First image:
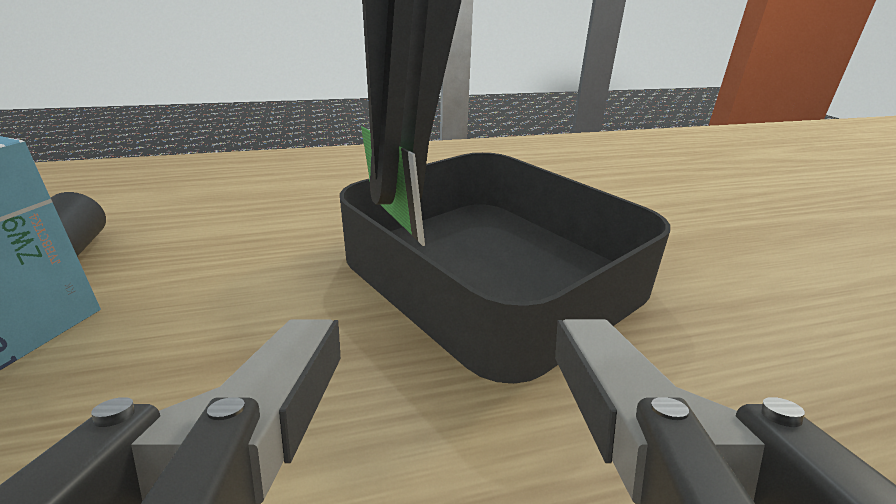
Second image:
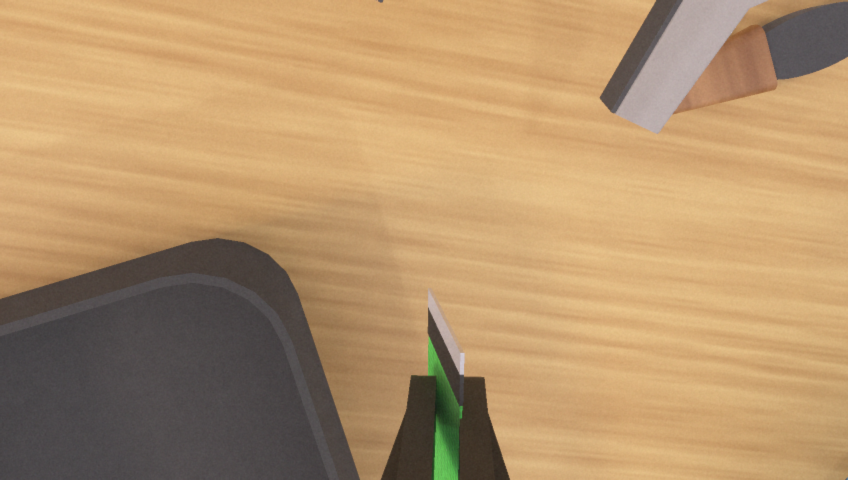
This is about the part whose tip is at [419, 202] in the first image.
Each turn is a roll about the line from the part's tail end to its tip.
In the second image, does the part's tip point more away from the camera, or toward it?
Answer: Toward

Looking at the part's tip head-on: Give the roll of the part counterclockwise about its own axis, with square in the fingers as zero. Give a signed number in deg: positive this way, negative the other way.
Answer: 13
